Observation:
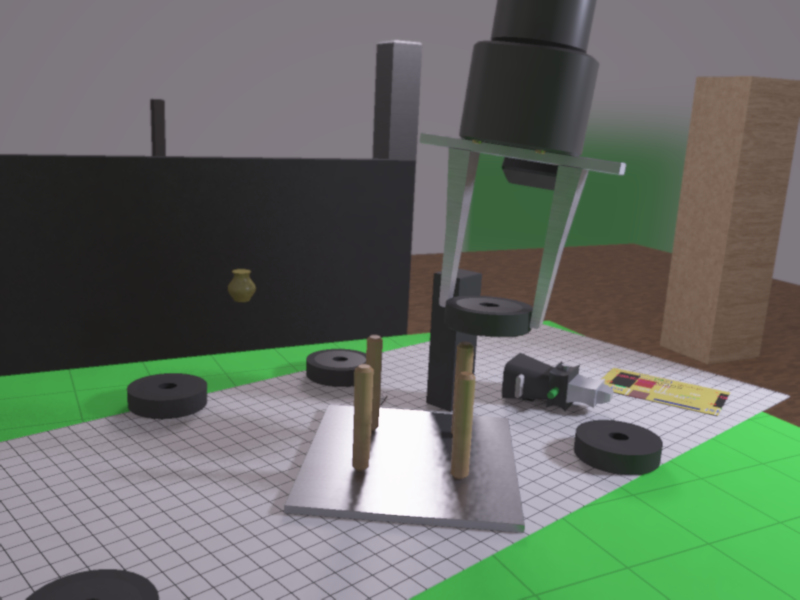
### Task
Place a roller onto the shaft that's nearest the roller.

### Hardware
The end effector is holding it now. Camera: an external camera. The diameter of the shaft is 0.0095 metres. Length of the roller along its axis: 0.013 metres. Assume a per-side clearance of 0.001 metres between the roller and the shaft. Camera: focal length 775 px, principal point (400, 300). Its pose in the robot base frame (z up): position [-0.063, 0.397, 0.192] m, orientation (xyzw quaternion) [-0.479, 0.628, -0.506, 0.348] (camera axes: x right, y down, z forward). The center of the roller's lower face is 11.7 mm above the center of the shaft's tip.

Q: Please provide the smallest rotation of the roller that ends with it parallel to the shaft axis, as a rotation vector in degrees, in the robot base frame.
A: [-1, -2, 0]

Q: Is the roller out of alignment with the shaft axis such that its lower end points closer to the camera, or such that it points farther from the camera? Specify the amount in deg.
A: 2° closer

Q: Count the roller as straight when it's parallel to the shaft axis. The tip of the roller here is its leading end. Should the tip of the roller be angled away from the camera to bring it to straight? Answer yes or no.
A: yes

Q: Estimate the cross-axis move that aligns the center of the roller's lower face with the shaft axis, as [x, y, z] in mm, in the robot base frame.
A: [8.2, 8.9, 0.0]

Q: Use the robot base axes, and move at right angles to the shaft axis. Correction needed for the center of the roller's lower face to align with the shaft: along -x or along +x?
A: +x

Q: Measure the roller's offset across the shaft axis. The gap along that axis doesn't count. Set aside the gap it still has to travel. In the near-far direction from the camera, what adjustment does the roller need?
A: Move it farther from the camera.

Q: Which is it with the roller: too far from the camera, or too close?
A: Too close to the camera, 3.8 mm.

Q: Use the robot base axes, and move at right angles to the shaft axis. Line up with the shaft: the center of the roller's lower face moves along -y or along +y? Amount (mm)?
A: 8.9 mm +y

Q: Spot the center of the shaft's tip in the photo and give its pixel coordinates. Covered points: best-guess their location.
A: (465, 342)

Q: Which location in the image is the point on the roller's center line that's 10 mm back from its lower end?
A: (488, 309)

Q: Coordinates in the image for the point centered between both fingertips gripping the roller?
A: (489, 316)

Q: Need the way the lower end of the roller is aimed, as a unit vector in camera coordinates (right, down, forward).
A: [-0.06, 0.98, 0.20]

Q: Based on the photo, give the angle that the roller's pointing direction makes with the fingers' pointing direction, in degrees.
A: 5

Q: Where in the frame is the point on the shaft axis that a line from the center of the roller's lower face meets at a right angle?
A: (467, 323)

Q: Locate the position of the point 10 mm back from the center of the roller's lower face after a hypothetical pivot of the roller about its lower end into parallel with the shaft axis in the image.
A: (488, 309)

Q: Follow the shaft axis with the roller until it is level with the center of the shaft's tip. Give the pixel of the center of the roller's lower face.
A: (485, 346)
